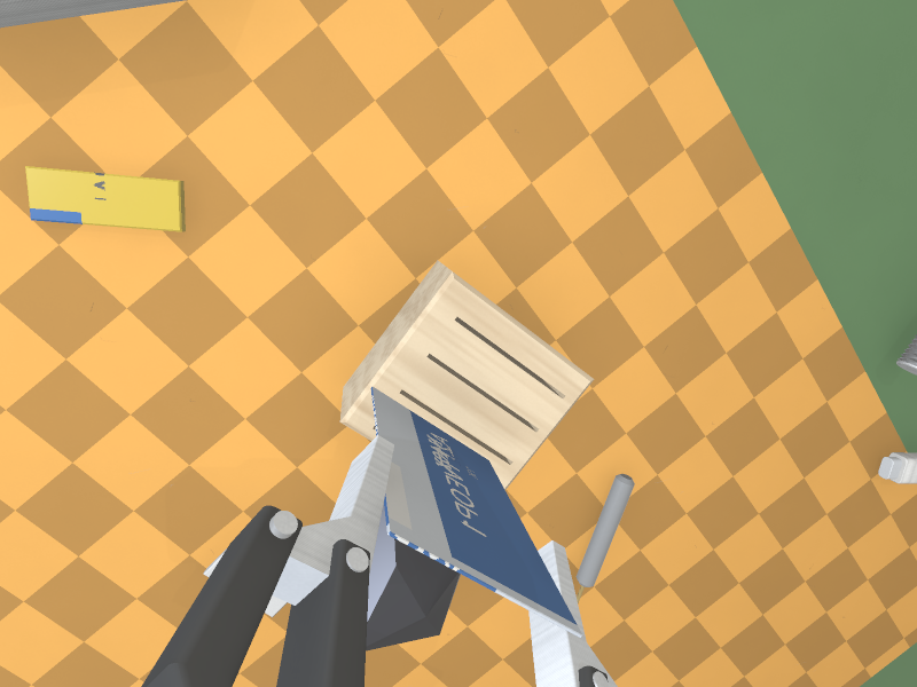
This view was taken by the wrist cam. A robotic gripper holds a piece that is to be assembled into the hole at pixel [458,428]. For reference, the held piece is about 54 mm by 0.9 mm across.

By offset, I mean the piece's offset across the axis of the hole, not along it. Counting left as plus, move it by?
-8.7 mm

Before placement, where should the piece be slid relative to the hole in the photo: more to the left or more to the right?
It should be slid more to the right.

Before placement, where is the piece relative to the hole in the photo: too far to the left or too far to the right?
It's too far to the left.

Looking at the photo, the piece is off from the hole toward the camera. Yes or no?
Yes

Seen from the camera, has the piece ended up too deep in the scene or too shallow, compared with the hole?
Too shallow

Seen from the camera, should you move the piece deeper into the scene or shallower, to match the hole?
Deeper
